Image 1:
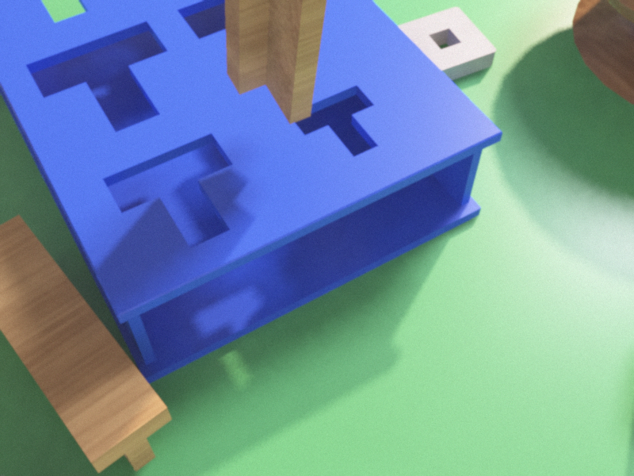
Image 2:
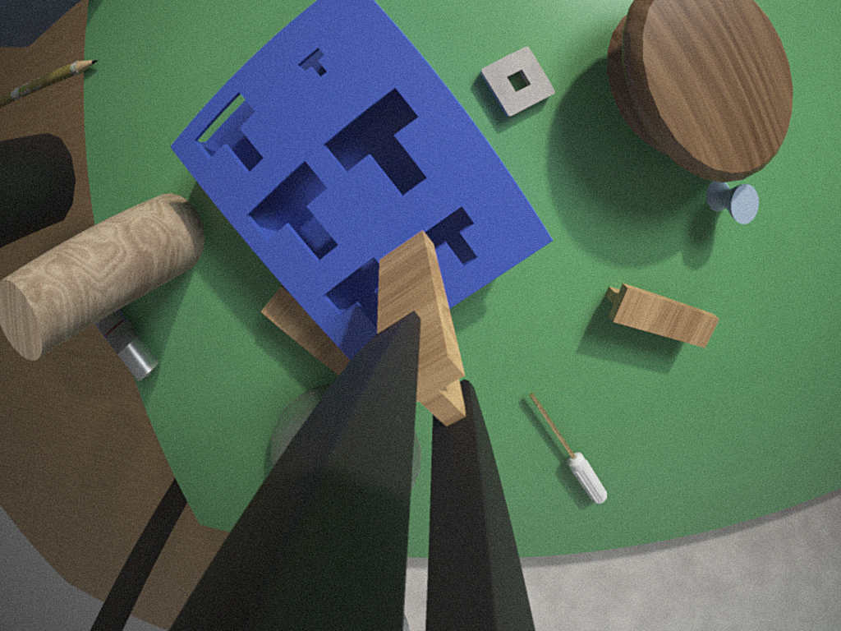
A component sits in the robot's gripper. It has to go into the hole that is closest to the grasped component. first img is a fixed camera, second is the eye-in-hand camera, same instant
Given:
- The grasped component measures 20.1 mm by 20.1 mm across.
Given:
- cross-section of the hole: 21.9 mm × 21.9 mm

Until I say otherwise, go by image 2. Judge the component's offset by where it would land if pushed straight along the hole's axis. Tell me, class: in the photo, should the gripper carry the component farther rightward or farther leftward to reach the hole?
It should carry it farther rightward.
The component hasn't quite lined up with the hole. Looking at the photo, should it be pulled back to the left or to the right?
It should be pulled back to the right.
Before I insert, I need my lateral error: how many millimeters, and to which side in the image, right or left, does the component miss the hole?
16 mm, left
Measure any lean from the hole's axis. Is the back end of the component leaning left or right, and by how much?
Right, 6°
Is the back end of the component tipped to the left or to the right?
right
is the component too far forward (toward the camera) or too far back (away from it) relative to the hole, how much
too far back, 4 mm
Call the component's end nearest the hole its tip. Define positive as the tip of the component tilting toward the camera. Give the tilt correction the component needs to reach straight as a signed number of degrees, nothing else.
-9
